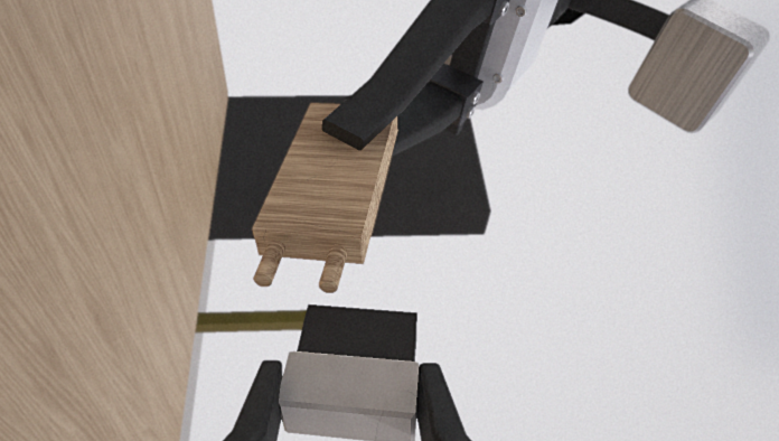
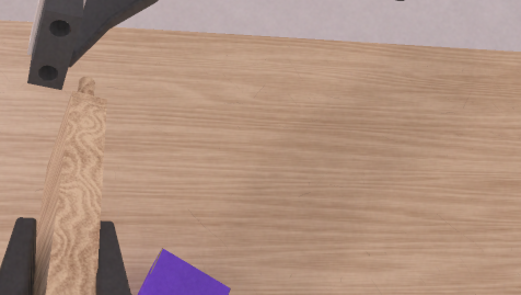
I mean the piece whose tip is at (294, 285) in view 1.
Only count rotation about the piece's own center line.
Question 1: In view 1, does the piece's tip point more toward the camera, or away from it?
Toward

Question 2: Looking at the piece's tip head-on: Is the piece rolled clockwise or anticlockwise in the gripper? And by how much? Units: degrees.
Anticlockwise, 13 degrees

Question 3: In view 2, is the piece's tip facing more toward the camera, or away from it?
Away

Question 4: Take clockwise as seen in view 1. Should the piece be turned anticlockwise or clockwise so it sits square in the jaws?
Clockwise

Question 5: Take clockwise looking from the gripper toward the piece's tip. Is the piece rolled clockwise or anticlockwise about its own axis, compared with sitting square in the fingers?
Clockwise
